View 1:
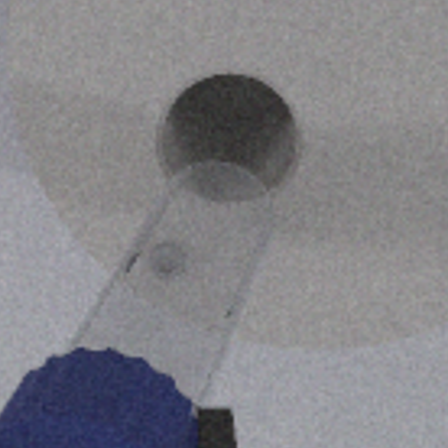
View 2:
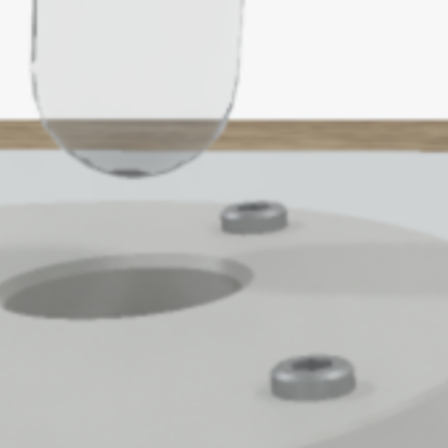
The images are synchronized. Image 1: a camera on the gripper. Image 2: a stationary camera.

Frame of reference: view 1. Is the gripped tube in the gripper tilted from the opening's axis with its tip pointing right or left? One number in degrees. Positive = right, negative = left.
7.4
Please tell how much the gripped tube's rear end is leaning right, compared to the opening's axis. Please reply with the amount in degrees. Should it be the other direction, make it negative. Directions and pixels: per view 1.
-7.4
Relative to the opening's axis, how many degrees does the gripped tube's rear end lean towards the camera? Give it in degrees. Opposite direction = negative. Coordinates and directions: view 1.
-0.6
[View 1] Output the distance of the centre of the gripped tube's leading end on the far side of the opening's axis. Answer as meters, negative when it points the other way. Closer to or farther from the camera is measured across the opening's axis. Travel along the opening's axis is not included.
0.0064
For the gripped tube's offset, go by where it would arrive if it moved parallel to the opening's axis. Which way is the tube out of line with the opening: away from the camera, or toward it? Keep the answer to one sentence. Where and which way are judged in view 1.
It is out of line away from the camera.
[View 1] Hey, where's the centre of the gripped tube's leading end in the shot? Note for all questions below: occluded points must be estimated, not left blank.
(223, 202)
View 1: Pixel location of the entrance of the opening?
(228, 141)
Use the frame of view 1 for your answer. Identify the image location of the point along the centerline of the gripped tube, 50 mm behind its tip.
(149, 351)
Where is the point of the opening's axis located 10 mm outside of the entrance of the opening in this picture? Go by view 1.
(225, 164)
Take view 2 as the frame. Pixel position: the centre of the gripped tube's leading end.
(129, 174)
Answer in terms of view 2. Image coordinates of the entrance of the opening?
(121, 284)
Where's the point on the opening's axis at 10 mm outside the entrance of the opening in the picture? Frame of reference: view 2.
(111, 162)
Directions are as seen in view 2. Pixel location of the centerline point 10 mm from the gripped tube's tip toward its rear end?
(135, 51)
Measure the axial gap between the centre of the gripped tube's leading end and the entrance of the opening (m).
0.0077 m
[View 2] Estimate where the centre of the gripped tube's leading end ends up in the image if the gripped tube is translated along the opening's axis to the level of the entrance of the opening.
(136, 265)
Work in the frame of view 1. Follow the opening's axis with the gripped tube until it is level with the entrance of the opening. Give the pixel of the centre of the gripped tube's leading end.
(226, 184)
